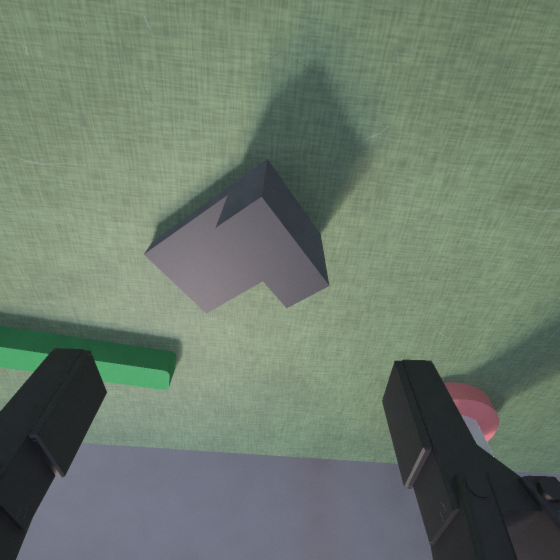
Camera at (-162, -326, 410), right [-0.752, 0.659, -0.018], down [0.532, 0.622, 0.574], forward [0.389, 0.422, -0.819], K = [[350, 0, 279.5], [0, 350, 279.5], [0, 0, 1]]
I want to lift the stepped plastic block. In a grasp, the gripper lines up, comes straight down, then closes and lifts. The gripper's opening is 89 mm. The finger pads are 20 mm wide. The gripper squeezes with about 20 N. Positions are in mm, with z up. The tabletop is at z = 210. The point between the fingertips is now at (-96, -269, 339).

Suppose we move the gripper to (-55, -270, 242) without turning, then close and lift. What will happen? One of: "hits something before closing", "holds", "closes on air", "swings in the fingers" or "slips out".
hits something before closing

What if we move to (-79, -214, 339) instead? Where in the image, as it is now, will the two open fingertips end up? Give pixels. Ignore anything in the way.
(200, 461) and (425, 469)

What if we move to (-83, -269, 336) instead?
(82, 381) and (353, 390)

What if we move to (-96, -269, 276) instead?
(160, 262) and (355, 269)

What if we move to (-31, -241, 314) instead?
(99, 420) and (287, 426)

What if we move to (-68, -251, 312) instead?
(128, 370) and (337, 377)

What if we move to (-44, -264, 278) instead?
(105, 326) and (277, 331)

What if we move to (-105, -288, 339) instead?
(58, 320) and (381, 331)
